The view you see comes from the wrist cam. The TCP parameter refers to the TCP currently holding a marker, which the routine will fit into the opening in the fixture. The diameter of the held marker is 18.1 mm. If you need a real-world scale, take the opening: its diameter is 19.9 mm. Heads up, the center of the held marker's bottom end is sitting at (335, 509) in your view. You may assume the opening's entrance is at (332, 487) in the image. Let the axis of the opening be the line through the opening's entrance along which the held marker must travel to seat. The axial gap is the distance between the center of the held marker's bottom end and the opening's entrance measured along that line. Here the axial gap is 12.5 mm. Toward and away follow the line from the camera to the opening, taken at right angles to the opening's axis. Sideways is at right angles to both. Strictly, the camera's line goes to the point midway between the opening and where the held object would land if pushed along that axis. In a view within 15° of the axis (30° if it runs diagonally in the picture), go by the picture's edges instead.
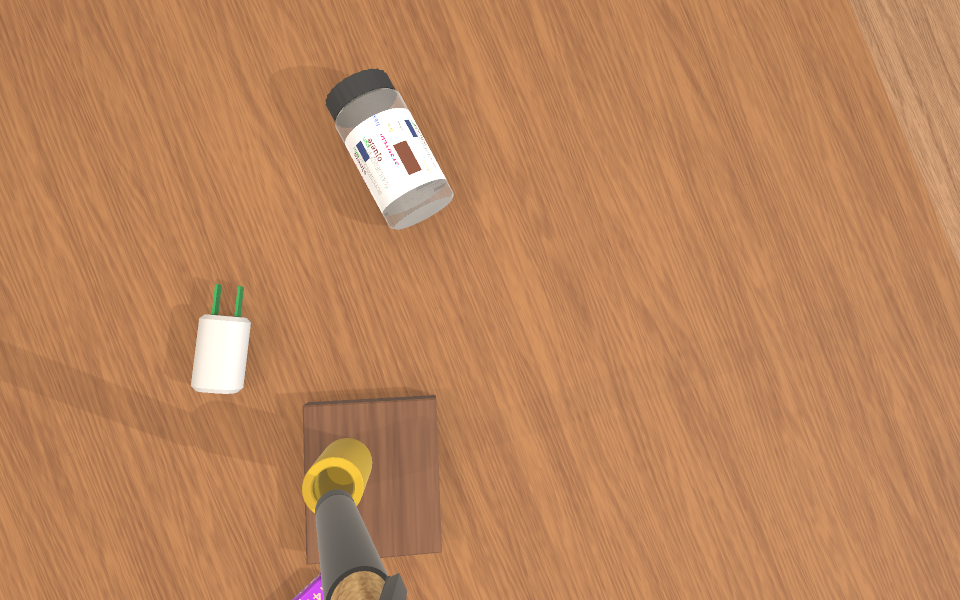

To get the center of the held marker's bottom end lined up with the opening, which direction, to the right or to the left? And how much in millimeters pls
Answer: left, 5.6 mm
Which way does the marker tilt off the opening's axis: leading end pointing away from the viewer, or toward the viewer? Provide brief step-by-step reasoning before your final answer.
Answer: Leading end at (335, 509)
50 mm back along its center line: (342, 537)
If it were straight, that would be at (313, 554)
The difference has a component of 26.1 px toward the viewer
At about 2.79 px/mm, that's 26.1 / 2.79 = 9.4 mm
Its back end leans asin(9.4 / 50) = 11° that way, so its leading end points away from the viewer
=> away
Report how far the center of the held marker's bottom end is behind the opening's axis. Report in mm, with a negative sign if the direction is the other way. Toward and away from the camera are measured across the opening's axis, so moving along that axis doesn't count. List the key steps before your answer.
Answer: Leading end at (335, 509), opening at (332, 487)
Gap along the axis ≈ 12.5 mm
Pushed straight in, it lands at (339, 500)
Its miss has a component of 8.6 px away from the viewer
Scale that way ≈ 2.12 px/mm
Offset = 8.6 / 2.12 = 4.1 mm
=> 4.1
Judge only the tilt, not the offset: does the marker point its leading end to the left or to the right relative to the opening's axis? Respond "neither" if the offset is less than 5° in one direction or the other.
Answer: left
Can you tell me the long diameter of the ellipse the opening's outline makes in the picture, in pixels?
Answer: 42 px
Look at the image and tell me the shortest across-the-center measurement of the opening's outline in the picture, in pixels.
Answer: 40 px
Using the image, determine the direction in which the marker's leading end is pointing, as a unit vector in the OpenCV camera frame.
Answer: [-0.32, 0.16, 0.94]
